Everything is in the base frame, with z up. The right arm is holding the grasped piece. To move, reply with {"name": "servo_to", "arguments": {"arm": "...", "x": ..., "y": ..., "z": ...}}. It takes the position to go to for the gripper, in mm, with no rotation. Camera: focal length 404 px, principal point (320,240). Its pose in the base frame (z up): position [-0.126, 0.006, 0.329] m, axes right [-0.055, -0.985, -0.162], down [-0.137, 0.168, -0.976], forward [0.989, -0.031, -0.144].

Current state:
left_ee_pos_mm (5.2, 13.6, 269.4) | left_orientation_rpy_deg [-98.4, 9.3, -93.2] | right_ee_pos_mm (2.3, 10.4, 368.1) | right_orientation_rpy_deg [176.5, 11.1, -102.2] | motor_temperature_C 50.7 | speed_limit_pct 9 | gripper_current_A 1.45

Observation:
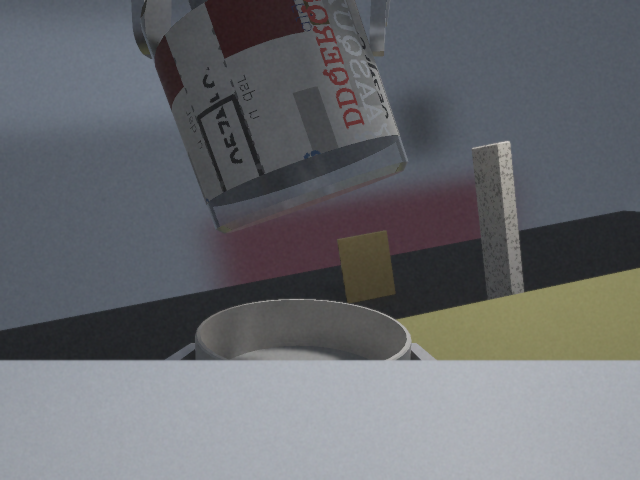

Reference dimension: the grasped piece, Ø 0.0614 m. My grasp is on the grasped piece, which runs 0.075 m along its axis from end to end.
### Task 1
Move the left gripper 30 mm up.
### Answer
{"name": "servo_to", "arguments": {"arm": "left", "x": 5.2, "y": 13.6, "z": 299.4}}
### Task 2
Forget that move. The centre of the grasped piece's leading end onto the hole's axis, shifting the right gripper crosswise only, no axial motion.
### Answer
{"name": "servo_to", "arguments": {"arm": "right", "x": -0.5, "y": 12.1, "z": 368.5}}
